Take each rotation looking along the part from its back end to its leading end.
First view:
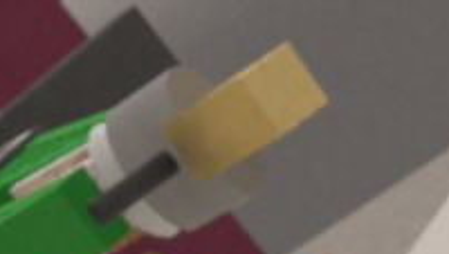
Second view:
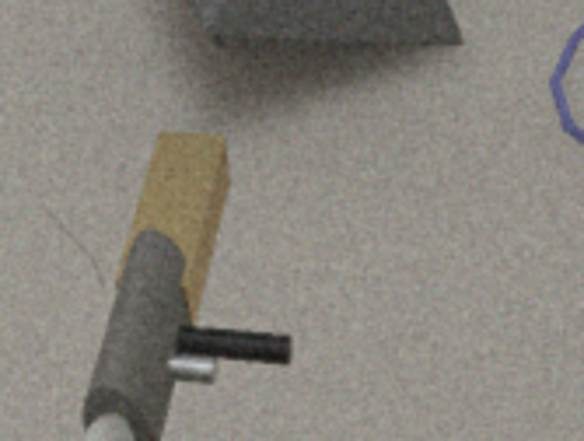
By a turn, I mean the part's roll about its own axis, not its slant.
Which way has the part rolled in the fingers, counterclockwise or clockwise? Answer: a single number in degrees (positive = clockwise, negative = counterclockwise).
-5
